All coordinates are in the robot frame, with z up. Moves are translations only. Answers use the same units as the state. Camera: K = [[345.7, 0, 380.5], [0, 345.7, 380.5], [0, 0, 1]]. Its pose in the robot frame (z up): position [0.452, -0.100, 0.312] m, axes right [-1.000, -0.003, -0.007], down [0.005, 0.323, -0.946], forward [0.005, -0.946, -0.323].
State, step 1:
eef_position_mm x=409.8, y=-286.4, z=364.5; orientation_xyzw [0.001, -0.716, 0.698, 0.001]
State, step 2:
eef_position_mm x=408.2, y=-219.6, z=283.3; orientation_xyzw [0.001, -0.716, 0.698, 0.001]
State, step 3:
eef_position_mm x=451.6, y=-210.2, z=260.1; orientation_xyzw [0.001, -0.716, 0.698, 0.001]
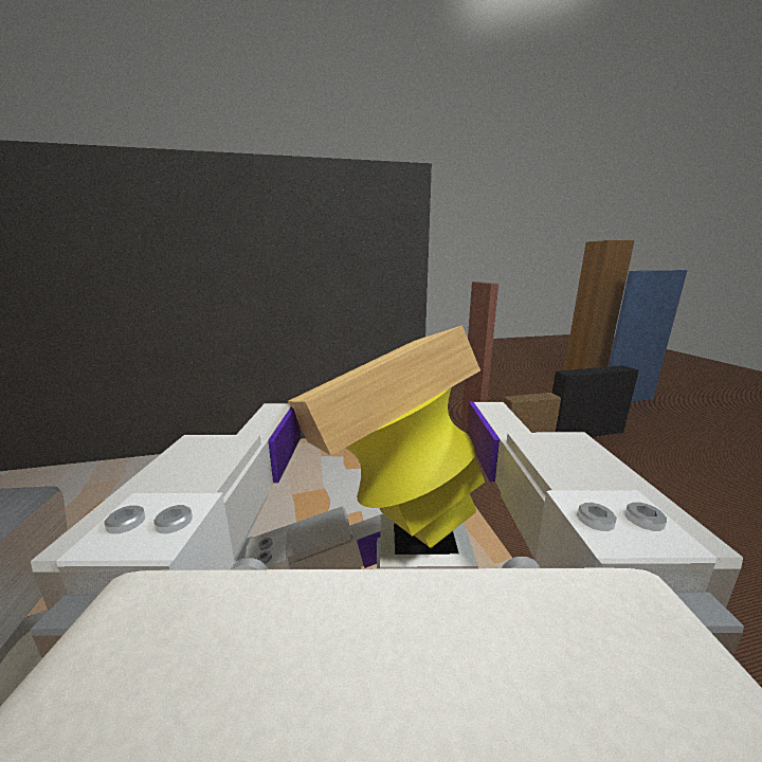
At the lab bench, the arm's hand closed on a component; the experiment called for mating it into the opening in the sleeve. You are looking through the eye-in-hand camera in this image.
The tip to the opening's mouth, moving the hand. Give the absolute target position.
x=457.9, y=-208.8, z=254.9
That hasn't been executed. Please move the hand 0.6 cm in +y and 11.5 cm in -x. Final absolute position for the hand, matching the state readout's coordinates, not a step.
x=336.6, y=-204.2, z=260.1
